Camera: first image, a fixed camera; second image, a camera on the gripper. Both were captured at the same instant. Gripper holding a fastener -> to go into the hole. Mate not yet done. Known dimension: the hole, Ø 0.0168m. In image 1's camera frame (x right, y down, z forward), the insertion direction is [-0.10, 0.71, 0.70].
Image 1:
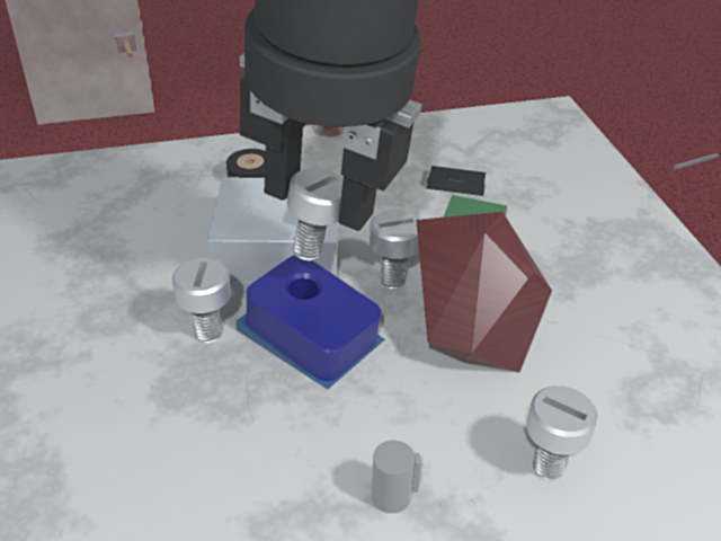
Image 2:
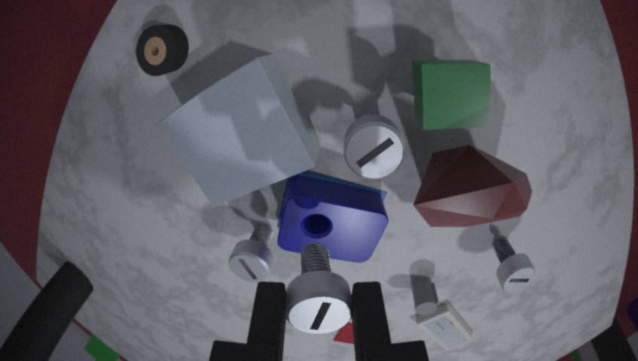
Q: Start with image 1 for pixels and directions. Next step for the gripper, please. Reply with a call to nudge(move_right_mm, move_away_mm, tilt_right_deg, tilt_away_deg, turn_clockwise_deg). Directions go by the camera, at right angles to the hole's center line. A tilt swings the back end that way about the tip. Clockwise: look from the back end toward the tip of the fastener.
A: nudge(0.1, -1.7, -6, -3, 0)
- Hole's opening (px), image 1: [303, 286]
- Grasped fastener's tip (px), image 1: [306, 251]
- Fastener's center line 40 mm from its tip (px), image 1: [319, 191]
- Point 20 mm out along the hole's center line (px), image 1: [305, 260]
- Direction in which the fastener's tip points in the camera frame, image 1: [-0.20, 0.74, 0.64]
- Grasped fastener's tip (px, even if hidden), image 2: [314, 253]
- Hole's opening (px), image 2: [316, 226]
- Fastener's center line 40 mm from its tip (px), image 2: [319, 308]
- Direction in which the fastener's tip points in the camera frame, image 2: [-0.06, -0.42, 0.90]
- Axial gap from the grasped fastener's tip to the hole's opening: 25 mm
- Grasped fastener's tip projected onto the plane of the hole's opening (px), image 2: [315, 224]
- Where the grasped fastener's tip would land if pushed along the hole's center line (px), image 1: [303, 284]
